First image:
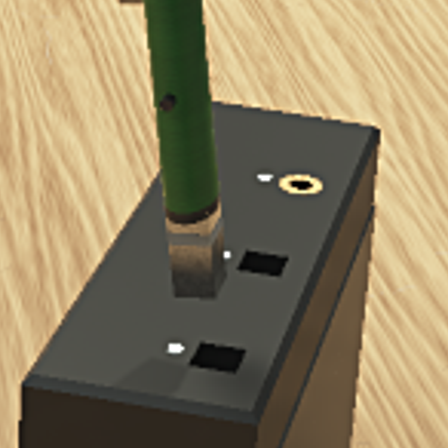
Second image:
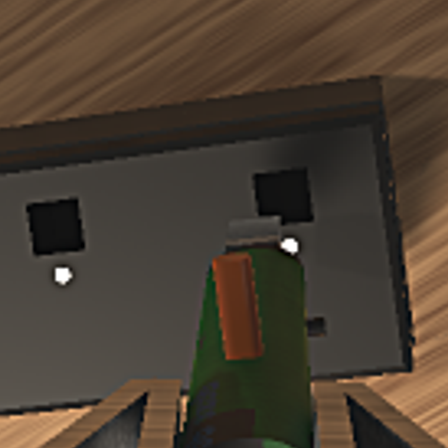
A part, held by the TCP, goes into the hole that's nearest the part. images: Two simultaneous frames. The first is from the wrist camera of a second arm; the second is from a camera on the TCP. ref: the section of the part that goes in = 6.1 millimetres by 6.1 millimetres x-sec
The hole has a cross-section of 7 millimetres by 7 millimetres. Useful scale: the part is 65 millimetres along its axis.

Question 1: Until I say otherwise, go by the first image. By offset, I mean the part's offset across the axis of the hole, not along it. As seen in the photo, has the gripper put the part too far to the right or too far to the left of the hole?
It has put it too far to the left.
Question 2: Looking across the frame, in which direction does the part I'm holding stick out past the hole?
To the left.
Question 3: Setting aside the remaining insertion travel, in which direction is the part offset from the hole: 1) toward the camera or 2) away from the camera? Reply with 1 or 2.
2
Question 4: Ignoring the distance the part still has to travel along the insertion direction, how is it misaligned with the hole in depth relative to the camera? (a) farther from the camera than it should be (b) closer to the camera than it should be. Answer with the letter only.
a
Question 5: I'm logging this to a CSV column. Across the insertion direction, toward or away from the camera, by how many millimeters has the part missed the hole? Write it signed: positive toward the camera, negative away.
-4
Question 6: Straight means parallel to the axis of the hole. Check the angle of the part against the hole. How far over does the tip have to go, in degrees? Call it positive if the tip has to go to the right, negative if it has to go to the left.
-7.8°
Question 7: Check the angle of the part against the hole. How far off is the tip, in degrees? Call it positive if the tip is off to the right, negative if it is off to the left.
+7.8°
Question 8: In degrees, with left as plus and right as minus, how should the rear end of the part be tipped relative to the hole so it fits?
-7.8°
